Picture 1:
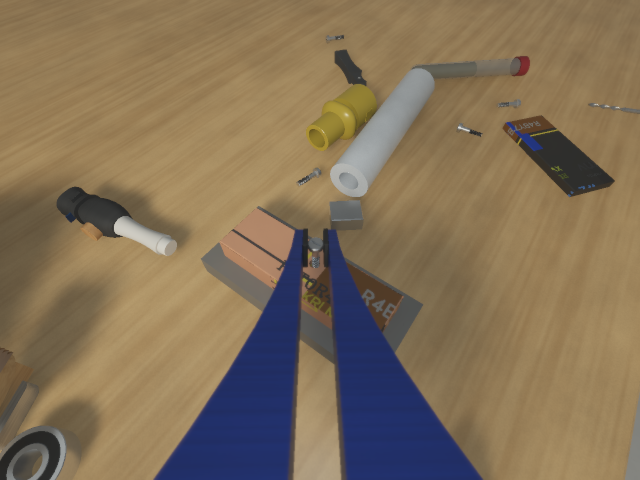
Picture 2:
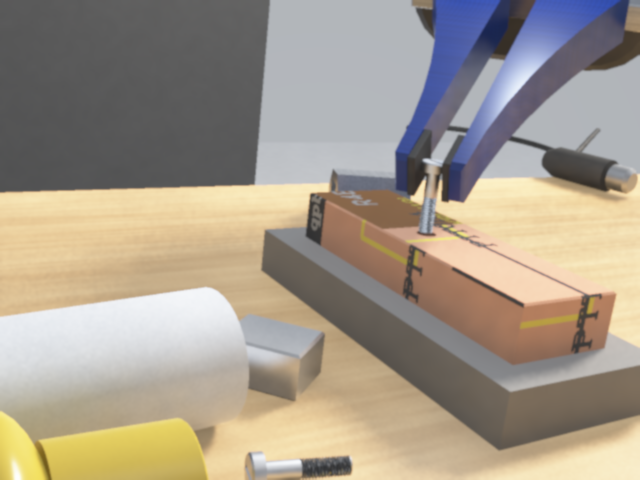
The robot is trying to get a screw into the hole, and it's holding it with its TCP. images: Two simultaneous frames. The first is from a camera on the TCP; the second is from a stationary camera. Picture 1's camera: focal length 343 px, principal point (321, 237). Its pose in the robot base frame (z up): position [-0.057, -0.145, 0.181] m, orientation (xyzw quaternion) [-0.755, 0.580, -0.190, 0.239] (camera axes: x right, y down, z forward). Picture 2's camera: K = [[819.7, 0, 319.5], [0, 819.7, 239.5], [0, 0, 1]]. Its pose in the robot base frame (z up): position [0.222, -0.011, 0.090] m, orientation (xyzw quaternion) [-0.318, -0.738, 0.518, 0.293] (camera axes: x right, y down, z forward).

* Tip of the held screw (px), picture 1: (315, 265)
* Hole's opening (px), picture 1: (314, 263)
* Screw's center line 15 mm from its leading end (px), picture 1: (315, 249)
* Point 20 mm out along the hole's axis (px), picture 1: (314, 241)
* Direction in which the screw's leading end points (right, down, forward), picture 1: [-0.01, 0.58, 0.81]
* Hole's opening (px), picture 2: (426, 233)
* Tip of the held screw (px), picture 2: (425, 231)
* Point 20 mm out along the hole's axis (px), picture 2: (436, 162)
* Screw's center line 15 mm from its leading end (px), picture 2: (432, 179)
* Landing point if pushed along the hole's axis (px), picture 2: (425, 232)
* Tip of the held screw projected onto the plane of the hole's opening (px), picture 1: (315, 265)
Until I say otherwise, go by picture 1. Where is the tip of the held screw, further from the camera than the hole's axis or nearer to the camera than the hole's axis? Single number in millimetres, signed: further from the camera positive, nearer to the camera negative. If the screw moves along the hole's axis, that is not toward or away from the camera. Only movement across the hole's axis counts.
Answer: -1
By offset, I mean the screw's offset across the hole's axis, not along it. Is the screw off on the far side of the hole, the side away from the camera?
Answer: No
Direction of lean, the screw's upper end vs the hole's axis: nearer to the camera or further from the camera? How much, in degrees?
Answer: 0°
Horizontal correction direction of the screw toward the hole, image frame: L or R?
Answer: L
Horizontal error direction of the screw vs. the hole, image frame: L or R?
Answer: R
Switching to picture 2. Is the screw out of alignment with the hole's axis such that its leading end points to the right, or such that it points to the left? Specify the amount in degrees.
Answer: 0°
